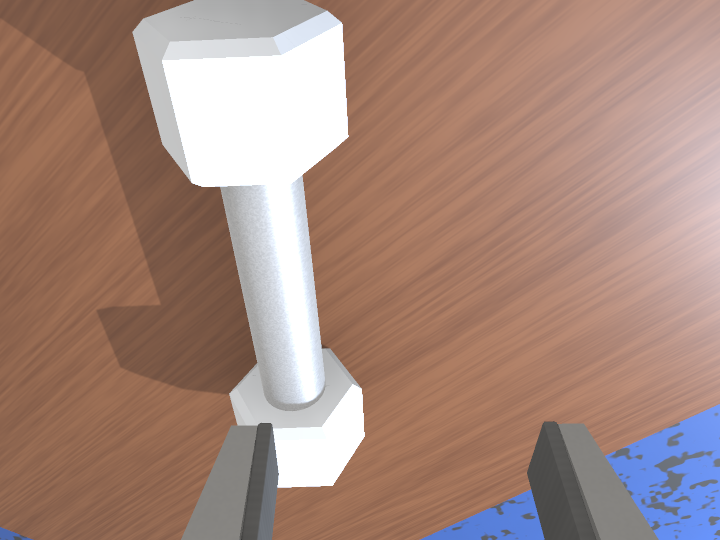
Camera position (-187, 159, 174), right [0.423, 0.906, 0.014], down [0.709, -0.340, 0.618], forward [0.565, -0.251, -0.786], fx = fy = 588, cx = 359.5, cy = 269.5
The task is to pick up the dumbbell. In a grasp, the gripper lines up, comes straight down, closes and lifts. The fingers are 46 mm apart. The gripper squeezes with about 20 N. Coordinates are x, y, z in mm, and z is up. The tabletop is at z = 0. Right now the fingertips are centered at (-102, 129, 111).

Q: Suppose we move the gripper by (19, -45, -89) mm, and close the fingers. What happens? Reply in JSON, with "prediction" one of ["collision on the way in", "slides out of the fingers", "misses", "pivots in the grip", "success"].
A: {"prediction": "success"}
